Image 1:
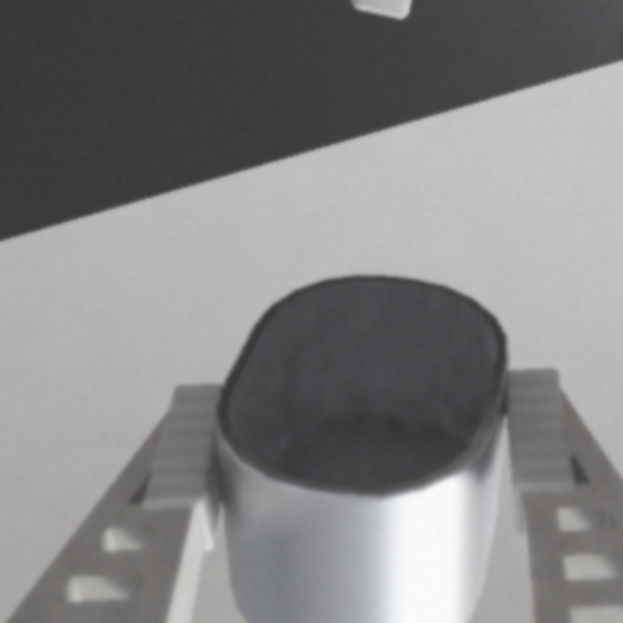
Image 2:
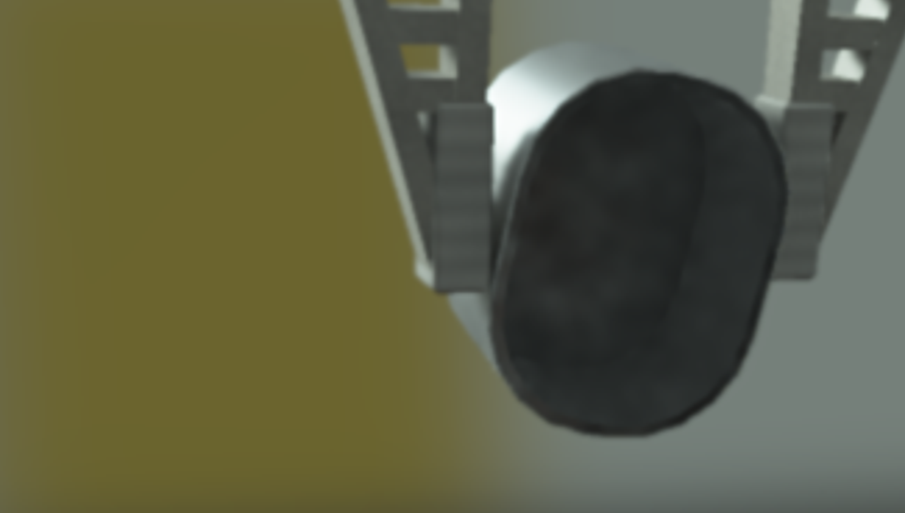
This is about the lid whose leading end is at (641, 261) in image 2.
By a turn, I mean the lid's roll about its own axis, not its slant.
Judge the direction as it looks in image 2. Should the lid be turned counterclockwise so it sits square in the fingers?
yes
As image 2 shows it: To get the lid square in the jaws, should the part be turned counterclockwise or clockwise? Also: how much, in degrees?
counterclockwise, 11 deg
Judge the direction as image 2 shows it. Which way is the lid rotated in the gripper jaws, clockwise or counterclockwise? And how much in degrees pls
clockwise, 11 deg
